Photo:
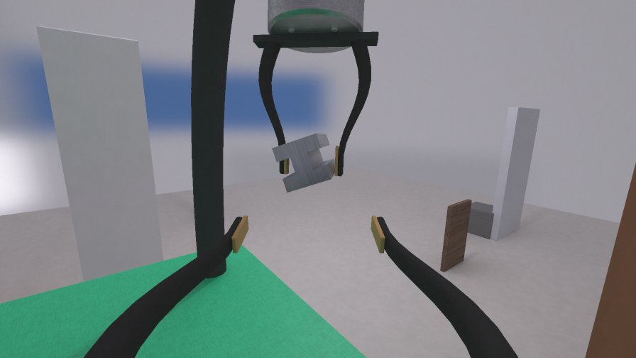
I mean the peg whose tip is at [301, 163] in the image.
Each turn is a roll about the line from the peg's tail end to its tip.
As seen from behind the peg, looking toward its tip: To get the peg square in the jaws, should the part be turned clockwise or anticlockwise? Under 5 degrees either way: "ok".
Anticlockwise
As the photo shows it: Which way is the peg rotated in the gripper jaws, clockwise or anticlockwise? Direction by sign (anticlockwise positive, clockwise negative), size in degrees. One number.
20
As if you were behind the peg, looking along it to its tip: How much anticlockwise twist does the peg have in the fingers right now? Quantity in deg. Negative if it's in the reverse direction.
-20
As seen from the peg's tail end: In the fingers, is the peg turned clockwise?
Yes
